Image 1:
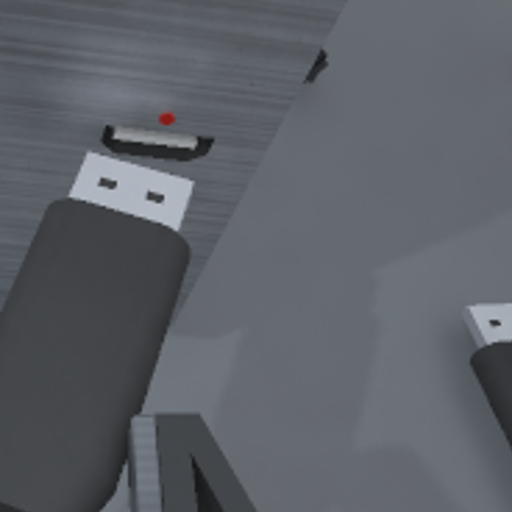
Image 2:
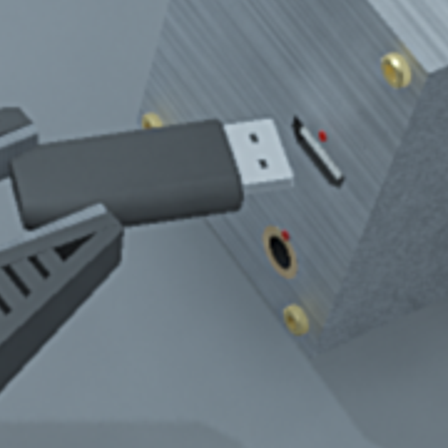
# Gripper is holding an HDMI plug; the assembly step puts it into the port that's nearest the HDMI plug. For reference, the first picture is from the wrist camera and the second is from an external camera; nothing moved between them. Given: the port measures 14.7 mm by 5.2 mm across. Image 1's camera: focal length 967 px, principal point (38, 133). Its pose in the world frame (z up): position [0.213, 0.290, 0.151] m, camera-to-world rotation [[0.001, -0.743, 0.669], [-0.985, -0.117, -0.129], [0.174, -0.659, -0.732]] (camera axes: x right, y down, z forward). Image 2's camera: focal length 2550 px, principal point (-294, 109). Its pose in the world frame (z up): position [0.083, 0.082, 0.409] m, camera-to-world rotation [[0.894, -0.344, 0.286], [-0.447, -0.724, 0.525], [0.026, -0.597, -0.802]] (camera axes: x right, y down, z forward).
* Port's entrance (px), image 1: (155, 145)
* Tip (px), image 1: (139, 175)
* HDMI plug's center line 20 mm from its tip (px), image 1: (90, 304)
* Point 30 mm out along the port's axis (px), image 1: (177, 346)
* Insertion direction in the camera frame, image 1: [0.00, -0.74, 0.67]
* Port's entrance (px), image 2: (316, 154)
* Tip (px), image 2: (282, 156)
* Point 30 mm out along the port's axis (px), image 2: (168, 217)
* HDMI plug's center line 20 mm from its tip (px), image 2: (166, 173)
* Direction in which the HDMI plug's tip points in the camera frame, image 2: [0.99, -0.14, 0.01]
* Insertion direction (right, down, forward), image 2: [0.89, -0.34, 0.29]
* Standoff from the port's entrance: 5 mm
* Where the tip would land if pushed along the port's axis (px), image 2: (307, 145)
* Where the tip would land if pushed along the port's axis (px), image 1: (136, 145)

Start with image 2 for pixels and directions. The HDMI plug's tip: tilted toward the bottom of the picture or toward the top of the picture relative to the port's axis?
Down

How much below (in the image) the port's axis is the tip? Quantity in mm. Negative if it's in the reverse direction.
-2

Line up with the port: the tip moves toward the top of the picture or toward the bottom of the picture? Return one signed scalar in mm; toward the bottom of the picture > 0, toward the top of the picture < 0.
+2

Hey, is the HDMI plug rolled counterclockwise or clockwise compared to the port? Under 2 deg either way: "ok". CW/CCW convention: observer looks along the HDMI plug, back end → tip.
Counterclockwise

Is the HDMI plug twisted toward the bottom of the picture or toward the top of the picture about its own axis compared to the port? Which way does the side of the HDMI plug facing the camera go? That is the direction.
Up

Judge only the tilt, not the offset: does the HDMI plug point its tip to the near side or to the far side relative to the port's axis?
Near side

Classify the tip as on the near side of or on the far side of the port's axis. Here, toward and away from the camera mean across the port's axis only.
Far side

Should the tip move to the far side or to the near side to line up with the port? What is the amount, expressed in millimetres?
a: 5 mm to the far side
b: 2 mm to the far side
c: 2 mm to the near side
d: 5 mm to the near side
c
